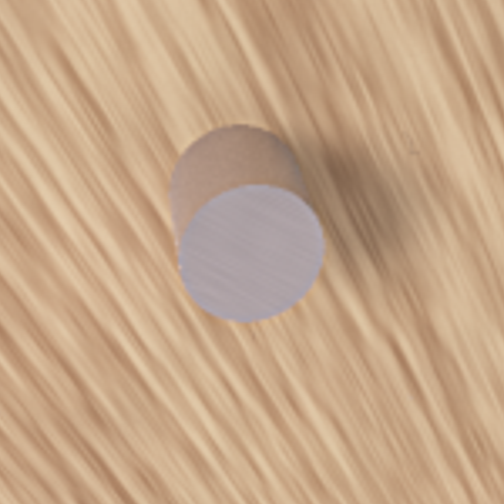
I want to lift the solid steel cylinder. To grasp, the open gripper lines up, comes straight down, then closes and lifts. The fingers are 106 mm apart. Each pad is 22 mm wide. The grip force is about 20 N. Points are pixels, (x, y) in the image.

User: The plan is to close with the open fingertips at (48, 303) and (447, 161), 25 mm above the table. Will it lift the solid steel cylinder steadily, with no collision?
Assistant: Yes
